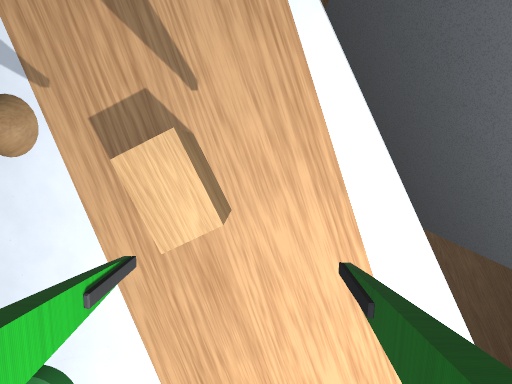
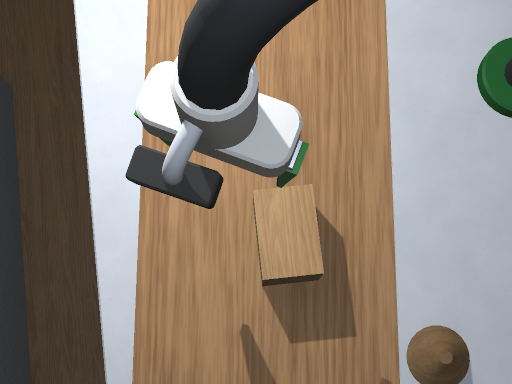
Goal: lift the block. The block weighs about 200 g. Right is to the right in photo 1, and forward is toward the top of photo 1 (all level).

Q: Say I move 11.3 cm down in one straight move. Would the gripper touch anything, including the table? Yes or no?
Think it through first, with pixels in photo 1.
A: Path of the gripper's tip: [236, 264] to [248, 212]
Height above the table: 16.7 cm to 5.4 cm
After 10.4 cm, a finger hits the block at [190, 210].
Answer: Yes

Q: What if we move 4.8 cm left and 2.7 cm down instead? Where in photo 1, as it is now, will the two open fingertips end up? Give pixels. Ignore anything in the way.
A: [73, 242] and [238, 247]

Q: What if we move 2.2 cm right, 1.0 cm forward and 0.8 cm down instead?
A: [188, 234] and [380, 240]

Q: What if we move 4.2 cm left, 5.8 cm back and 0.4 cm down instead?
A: [65, 366] and [247, 373]

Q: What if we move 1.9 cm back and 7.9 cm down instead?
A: [185, 244] and [308, 248]

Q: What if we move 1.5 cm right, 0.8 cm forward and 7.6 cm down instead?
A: [203, 211] and [331, 214]

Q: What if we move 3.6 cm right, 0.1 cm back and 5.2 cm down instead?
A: [228, 232] and [372, 236]

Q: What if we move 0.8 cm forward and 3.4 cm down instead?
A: [162, 226] and [322, 230]
